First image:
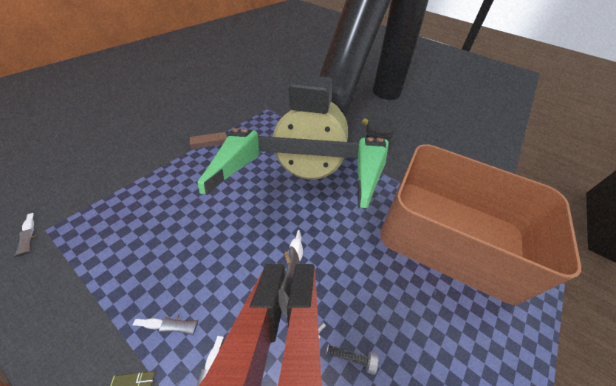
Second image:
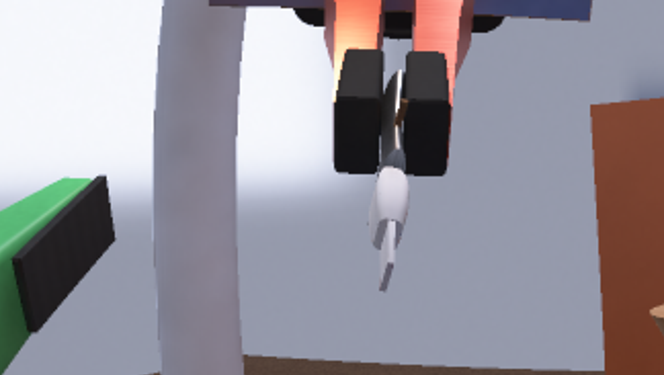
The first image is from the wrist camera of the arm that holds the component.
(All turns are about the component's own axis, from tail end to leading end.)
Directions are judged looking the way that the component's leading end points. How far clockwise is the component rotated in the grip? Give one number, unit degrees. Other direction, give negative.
-12

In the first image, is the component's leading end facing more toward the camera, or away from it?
away
